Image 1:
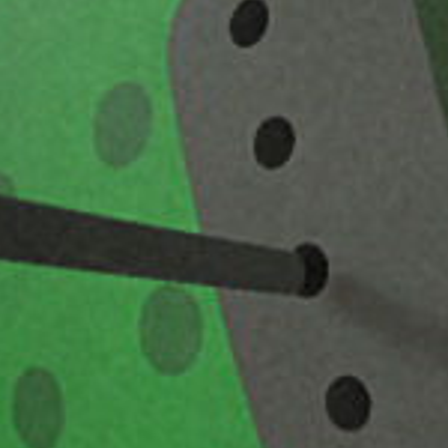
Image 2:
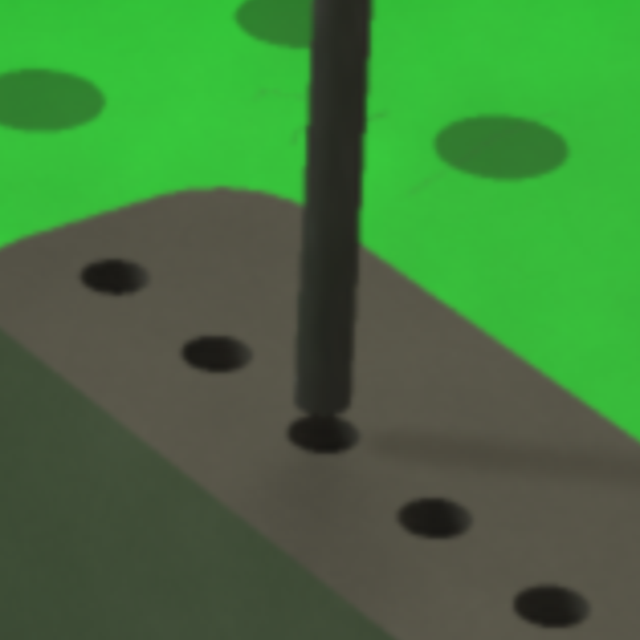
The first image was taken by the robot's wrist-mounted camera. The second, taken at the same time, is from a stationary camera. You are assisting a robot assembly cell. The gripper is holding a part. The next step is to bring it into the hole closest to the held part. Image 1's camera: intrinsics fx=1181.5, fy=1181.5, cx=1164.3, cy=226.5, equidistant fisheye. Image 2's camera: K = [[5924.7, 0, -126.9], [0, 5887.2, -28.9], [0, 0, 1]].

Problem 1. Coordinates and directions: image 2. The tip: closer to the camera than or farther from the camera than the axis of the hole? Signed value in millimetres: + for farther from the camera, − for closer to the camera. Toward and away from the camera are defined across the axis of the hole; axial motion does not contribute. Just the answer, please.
0
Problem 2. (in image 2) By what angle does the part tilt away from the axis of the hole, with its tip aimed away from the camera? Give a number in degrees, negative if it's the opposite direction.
0
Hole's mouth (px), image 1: [306, 270]
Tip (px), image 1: [288, 273]
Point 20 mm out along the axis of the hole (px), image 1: [182, 251]
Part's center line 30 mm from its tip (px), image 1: [77, 240]
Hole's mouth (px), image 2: [323, 434]
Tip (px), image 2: [322, 403]
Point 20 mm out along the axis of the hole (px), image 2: [336, 184]
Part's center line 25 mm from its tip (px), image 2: [338, 87]
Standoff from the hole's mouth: 3 mm
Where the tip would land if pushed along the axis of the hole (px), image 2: [320, 437]
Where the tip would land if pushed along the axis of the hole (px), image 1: [303, 275]
